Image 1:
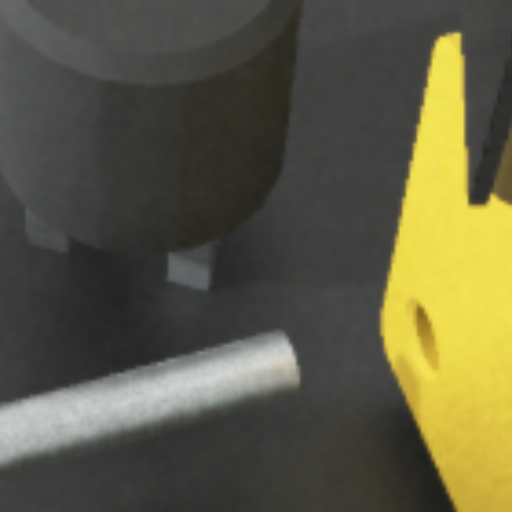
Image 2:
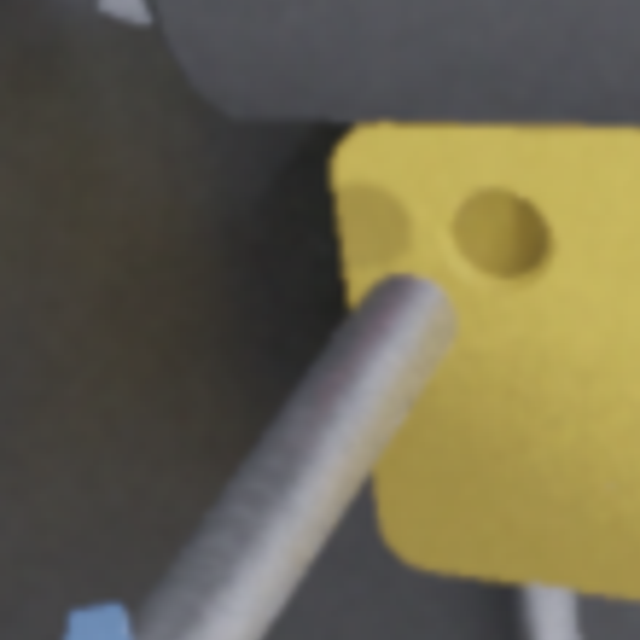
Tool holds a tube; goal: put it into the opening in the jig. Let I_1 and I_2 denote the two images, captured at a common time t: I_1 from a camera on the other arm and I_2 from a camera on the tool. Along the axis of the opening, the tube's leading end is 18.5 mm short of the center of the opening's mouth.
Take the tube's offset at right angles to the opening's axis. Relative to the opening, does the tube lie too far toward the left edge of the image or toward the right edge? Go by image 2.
It lies too far toward the left edge.

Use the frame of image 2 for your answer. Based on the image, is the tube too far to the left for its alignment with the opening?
Yes

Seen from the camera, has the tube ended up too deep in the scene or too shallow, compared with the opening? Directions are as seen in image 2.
Too shallow

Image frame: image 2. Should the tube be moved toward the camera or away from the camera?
away from the camera

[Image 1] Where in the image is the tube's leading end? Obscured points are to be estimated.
(287, 363)

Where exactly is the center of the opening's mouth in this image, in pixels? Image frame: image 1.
(422, 339)

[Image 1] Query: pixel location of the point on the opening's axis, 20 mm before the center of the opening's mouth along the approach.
(285, 377)

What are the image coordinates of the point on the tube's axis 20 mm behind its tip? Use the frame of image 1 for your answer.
(148, 401)

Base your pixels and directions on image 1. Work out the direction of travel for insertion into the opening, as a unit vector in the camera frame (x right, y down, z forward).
[0.94, -0.28, 0.20]

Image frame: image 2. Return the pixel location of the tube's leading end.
(408, 317)

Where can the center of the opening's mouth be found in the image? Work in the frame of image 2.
(495, 240)

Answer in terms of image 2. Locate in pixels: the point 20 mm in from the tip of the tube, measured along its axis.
(323, 442)

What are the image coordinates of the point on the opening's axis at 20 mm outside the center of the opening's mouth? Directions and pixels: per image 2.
(420, 353)

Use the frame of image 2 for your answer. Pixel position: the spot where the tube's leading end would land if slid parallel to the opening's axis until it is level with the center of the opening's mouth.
(479, 214)

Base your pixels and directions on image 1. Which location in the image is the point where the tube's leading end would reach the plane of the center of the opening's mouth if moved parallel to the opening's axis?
(413, 328)

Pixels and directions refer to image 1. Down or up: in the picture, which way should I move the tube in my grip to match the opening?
down

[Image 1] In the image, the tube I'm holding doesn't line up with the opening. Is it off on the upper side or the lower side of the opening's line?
upper
